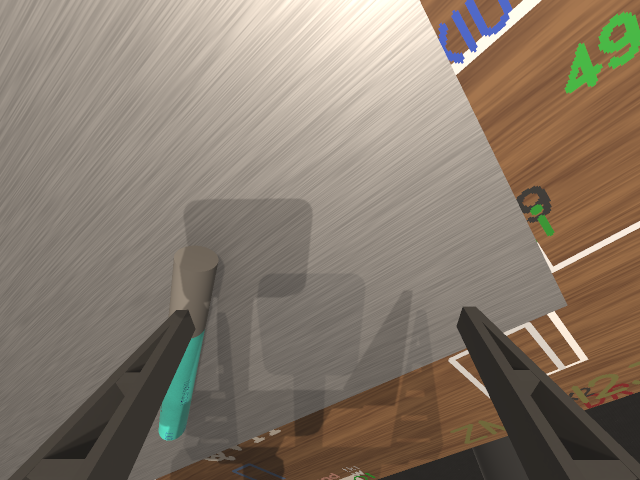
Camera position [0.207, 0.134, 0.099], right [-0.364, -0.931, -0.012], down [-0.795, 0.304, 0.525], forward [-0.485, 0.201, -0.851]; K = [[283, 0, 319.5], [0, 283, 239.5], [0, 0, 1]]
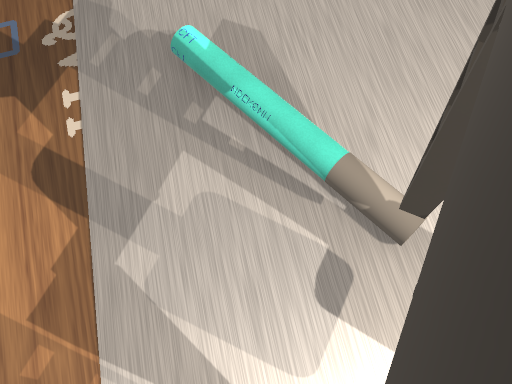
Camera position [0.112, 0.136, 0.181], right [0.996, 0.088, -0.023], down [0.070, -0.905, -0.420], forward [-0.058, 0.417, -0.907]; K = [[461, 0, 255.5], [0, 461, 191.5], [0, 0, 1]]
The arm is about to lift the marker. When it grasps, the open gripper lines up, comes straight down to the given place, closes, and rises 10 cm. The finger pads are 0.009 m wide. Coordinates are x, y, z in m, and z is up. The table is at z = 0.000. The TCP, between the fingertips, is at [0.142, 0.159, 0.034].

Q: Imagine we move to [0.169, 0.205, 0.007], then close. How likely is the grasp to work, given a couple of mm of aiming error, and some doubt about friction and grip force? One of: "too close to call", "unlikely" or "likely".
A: too close to call

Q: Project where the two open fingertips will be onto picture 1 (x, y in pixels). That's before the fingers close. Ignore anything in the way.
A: [82, 251] and [301, 247]

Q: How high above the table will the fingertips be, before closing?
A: 0.007 m
